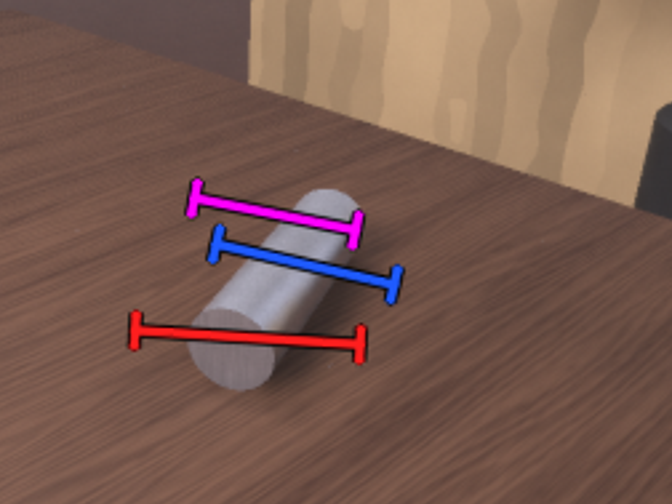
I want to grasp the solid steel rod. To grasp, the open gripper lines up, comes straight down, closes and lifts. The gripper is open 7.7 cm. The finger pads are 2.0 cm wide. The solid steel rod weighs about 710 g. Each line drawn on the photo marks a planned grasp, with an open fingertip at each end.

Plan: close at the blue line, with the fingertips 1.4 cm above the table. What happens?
It's held firmly, and lifts cleanly.
